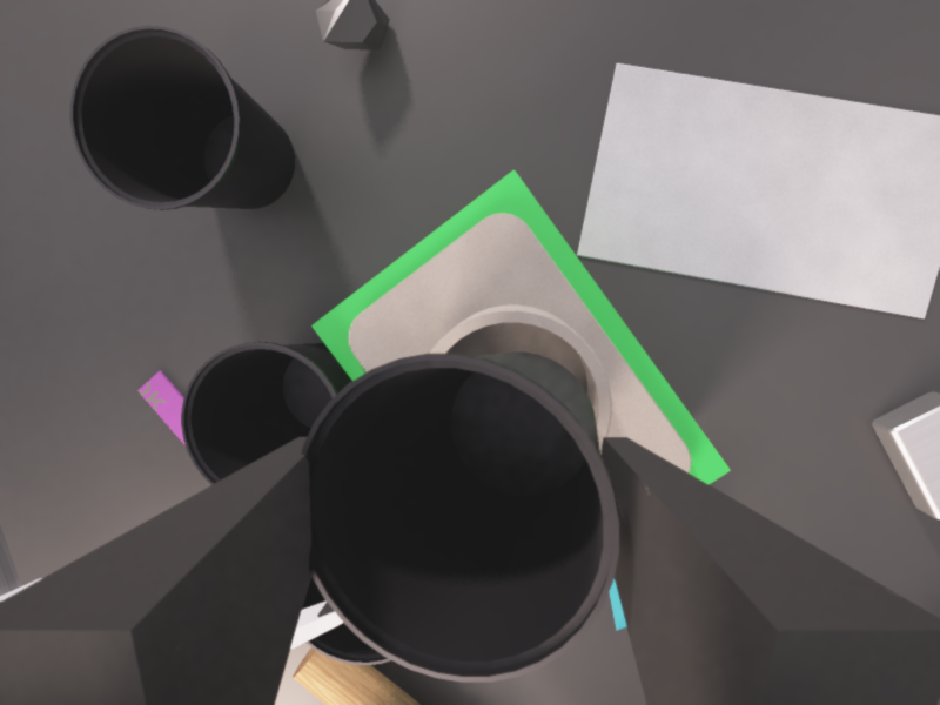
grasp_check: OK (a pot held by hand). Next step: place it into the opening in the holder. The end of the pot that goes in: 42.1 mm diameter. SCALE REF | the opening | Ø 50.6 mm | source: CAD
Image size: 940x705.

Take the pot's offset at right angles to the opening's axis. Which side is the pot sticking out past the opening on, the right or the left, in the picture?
right

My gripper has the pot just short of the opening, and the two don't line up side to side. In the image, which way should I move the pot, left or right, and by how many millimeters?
Left, 2.6 mm

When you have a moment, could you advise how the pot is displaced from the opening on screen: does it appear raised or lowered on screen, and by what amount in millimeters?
Lowered, 3.5 mm

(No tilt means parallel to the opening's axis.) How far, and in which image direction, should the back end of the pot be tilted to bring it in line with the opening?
11° to the right
